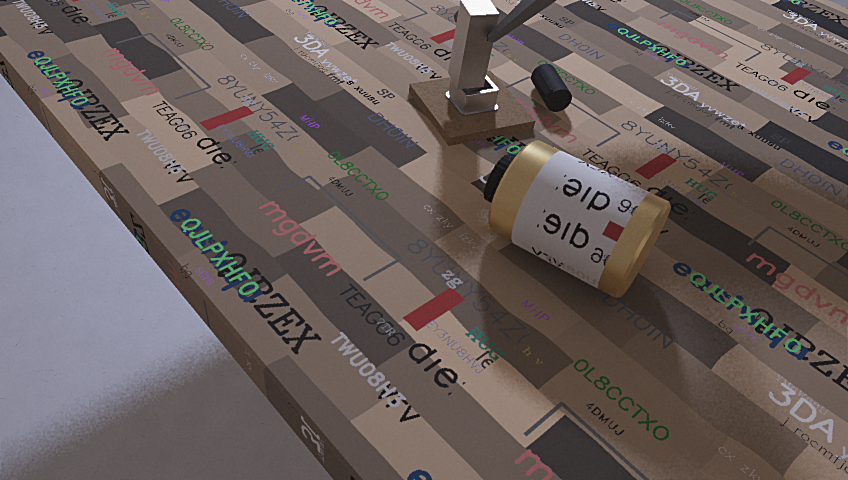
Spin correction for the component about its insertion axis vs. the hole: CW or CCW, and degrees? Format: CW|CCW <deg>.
CCW 6.9

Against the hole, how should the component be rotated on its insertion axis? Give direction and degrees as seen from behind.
Anticlockwise 6.9°

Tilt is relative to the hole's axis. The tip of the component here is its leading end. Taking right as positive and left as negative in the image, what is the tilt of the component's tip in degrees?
-1.5°

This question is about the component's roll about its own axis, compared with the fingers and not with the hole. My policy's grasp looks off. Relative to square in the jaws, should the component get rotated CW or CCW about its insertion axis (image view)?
CCW

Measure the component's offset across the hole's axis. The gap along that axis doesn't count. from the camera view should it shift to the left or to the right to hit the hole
to the right

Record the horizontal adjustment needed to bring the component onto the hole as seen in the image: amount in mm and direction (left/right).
7.0 mm right

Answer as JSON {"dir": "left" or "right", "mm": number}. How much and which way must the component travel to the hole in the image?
{"dir": "right", "mm": 7.0}

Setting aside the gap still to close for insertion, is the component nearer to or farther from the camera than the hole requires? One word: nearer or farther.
nearer
